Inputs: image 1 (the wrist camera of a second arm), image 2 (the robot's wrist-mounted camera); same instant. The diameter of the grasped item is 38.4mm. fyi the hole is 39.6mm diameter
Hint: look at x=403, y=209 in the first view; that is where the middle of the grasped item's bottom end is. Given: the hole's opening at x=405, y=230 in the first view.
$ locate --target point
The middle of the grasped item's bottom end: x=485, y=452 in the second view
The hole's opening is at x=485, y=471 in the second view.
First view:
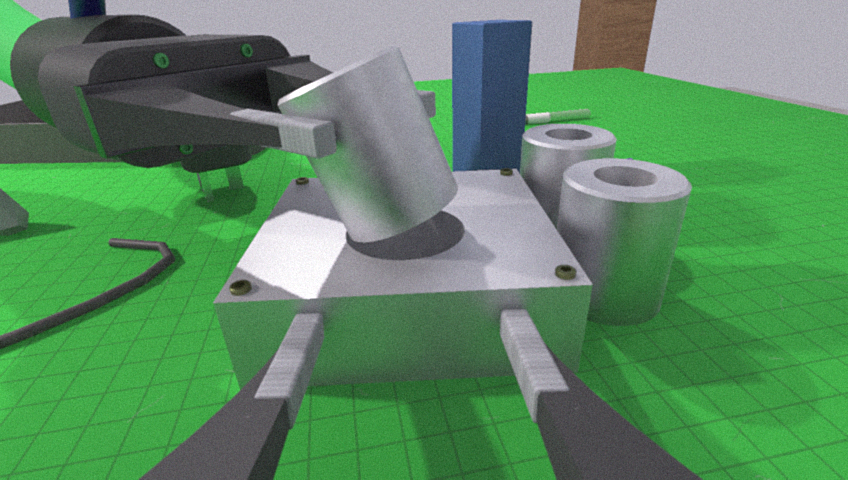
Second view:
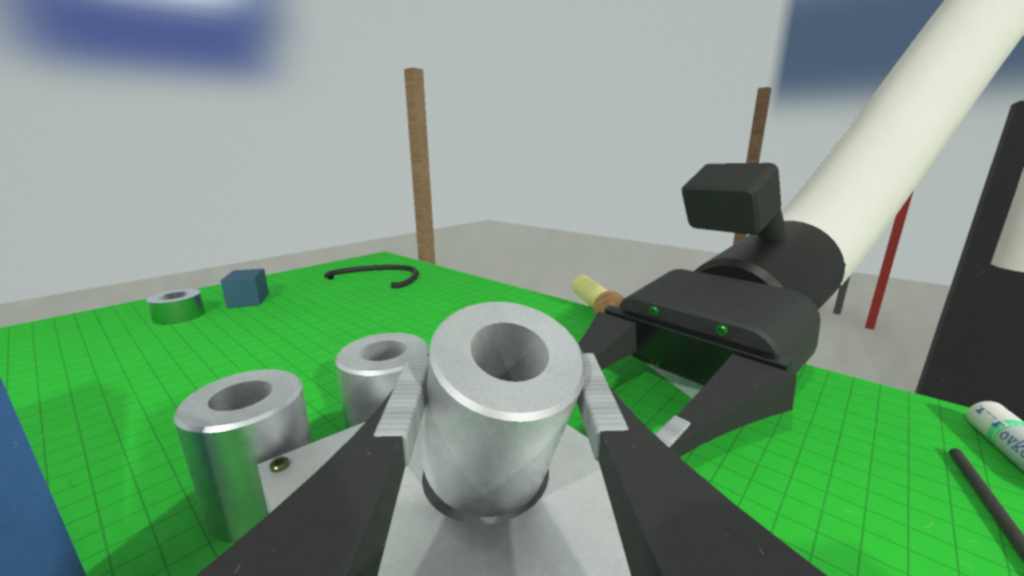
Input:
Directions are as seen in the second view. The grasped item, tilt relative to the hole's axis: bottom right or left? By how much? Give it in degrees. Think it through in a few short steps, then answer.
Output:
Bottom at x=485, y=452
30 mm back along its center line: x=500, y=391
If it were straight, that would be at x=482, y=365
The difference has a component of 16.0 px right
At about 3.62 px/mm, that's 16.0 / 3.62 = 4.4 mm
Its rear end leans asin(4.4 / 30) = 8° that way, so its bottom points left
Final answer: 8° left
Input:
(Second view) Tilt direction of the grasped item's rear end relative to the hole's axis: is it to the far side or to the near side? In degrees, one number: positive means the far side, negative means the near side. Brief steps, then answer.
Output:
If it were straight, the grasped item would be seen about 51° from end-on
It's seen about 31° from end-on
Its rear end leans 51 - 31 = 20° to the near side, so its bottom points to the far side
Final answer: -20
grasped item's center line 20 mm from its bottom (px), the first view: x=376, y=154
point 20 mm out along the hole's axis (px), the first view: x=401, y=172
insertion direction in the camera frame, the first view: [0.03, 0.88, 0.47]
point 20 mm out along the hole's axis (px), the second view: x=484, y=416
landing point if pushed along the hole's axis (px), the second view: x=486, y=471
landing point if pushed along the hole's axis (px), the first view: x=404, y=229
